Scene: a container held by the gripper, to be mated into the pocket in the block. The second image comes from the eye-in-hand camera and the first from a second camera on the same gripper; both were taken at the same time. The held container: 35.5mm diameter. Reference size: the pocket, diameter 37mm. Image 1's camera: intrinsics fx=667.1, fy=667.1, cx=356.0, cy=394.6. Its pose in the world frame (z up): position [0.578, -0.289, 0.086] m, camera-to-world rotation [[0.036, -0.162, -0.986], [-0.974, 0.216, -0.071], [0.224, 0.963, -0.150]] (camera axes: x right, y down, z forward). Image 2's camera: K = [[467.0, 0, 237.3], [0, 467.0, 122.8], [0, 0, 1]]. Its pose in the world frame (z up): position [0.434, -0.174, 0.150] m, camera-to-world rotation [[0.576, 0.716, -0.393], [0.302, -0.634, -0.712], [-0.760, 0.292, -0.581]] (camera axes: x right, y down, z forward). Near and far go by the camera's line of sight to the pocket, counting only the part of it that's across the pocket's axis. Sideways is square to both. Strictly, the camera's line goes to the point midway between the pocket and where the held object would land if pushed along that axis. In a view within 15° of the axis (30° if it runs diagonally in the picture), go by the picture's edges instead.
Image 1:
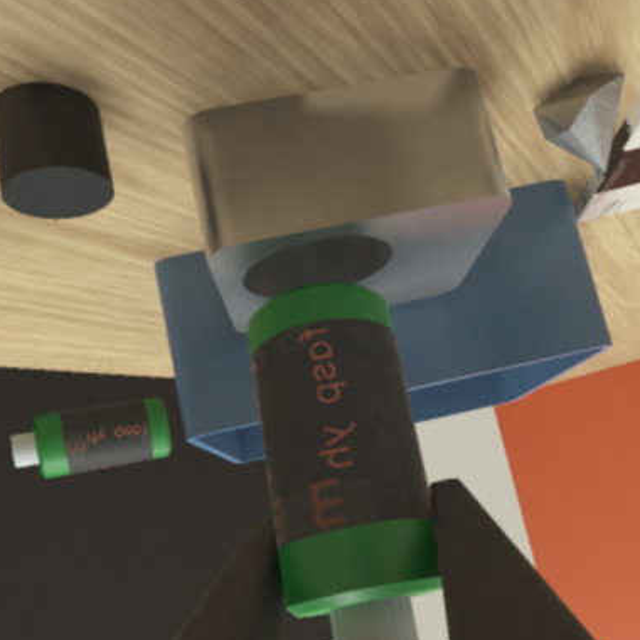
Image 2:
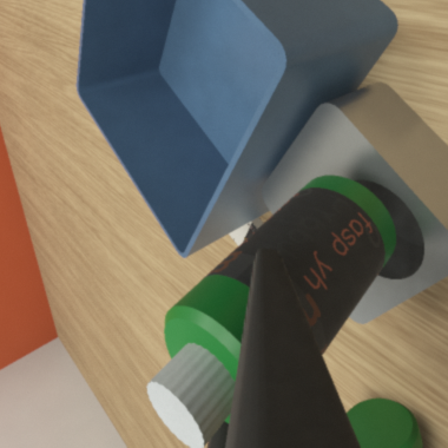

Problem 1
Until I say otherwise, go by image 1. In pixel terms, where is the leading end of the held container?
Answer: [317, 314]

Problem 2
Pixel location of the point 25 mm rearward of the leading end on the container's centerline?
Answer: [334, 407]

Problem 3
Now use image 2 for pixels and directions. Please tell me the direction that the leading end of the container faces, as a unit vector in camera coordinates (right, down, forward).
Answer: [0.62, -0.39, 0.68]

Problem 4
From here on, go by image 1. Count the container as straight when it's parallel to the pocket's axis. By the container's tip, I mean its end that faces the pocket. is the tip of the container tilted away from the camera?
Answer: yes

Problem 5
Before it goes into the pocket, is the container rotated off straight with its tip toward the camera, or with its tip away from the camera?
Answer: It's rotated with its tip away from the camera.

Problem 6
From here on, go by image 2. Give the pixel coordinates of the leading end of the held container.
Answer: [347, 218]

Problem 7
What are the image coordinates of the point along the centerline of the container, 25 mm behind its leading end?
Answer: [309, 262]

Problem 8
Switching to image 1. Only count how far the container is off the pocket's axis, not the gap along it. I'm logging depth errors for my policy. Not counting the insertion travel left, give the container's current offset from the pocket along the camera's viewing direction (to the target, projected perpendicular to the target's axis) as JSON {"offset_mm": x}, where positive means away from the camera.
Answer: {"offset_mm": 8}

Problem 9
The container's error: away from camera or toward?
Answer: Away from the camera.

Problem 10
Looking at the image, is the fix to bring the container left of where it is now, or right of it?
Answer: The fix is to bring it right.

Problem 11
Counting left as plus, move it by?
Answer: -3 mm

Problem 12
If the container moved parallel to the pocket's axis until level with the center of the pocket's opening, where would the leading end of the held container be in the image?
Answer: [310, 282]

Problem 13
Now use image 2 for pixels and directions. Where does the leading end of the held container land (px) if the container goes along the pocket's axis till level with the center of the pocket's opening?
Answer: [362, 208]

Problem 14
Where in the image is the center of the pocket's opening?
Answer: [374, 229]

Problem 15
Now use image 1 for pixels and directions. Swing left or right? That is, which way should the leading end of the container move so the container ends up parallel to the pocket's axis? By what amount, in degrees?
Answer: 2° left

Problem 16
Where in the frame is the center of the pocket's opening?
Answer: [318, 269]

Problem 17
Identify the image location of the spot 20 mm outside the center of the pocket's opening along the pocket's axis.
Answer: [336, 348]

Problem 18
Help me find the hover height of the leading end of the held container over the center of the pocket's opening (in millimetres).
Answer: 9
